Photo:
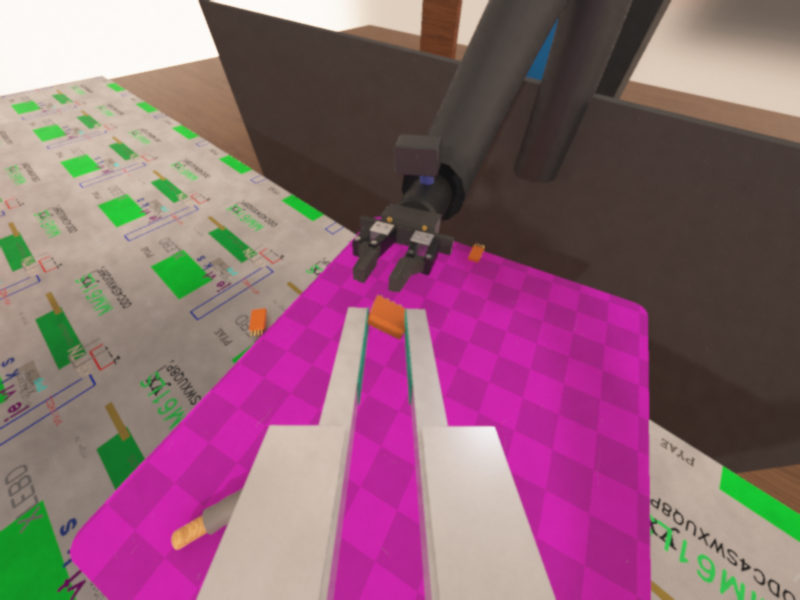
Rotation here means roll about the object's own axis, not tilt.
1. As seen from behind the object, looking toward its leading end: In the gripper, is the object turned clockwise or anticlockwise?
Clockwise
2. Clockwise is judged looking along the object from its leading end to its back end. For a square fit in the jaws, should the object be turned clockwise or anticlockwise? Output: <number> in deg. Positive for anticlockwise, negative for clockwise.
-25
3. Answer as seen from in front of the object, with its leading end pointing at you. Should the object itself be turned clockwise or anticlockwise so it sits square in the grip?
Clockwise
